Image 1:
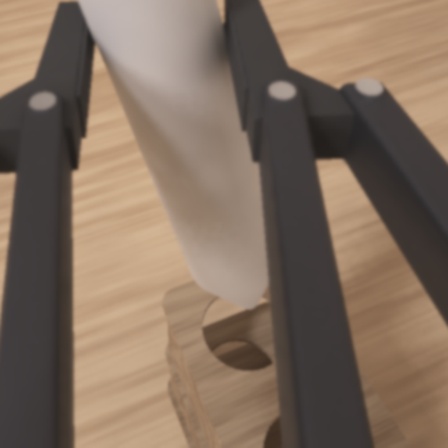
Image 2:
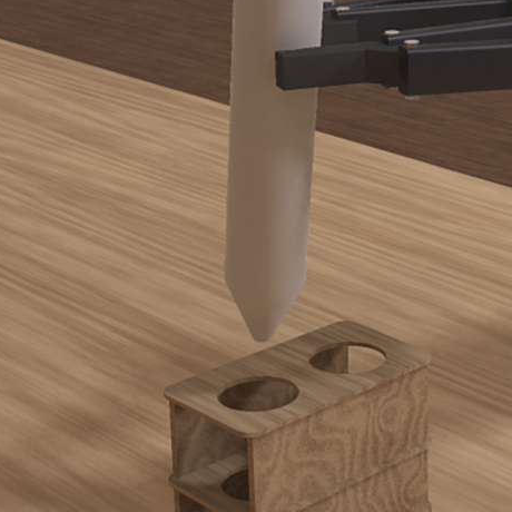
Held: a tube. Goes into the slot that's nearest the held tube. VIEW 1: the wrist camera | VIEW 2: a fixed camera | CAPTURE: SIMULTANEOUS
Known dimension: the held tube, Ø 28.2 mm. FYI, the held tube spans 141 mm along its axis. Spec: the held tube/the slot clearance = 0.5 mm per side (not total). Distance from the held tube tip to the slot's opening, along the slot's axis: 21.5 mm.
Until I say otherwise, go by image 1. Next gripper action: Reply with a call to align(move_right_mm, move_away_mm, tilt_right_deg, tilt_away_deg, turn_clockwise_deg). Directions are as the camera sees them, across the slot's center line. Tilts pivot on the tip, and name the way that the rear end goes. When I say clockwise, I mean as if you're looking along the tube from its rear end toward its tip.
align(-0.6, 2.2, 13, 3, 0)
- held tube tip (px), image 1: [248, 299]
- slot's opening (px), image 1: [244, 327]
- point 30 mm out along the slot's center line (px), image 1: [248, 277]
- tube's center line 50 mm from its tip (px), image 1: [215, 201]
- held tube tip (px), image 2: [262, 336]
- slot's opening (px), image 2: [258, 393]
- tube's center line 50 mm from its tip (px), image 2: [268, 216]
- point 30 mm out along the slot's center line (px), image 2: [255, 315]
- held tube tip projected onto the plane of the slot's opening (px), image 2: [264, 392]
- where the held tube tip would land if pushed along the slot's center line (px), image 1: [245, 334]
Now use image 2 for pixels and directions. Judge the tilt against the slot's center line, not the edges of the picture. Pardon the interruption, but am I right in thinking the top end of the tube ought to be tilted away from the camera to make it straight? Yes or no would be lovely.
Yes
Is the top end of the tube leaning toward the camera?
Yes
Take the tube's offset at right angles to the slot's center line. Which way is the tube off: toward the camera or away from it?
Away from the camera, 0.8 mm.
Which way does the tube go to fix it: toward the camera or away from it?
Toward the camera, 0.8 mm.
